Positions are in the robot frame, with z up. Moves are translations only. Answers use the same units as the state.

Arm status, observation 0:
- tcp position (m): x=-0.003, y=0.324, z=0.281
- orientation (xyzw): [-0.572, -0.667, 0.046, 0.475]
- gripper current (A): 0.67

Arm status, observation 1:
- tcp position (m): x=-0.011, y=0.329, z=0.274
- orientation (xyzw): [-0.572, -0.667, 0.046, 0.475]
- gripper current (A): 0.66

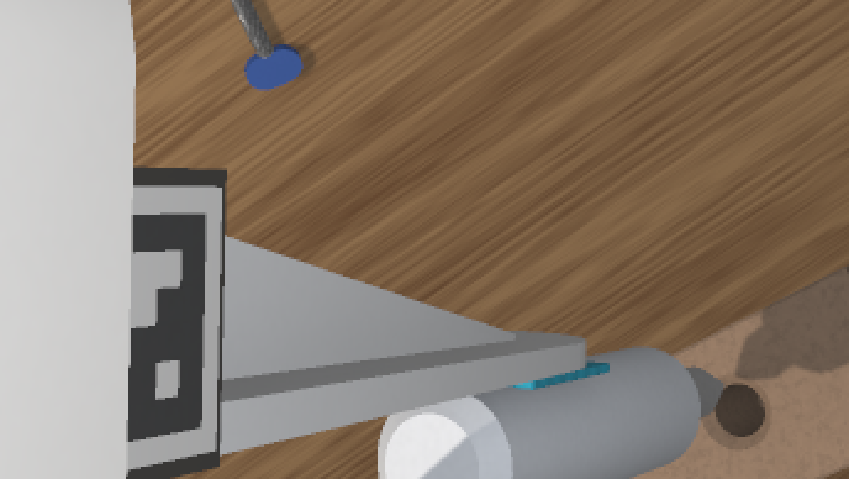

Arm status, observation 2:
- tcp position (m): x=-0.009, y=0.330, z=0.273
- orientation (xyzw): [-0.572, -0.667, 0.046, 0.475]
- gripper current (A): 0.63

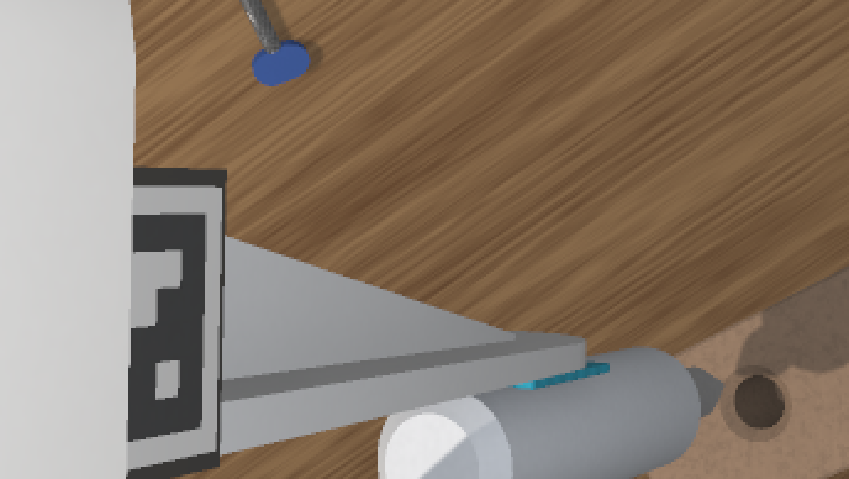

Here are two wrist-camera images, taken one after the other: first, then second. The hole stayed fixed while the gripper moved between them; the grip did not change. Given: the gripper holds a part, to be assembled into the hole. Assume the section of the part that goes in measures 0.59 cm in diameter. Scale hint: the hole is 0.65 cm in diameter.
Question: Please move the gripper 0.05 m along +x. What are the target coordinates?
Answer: x=0.041, y=0.330, z=0.273

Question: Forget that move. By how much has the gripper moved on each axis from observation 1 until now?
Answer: x=0.002, y=0.001, z=-0.001
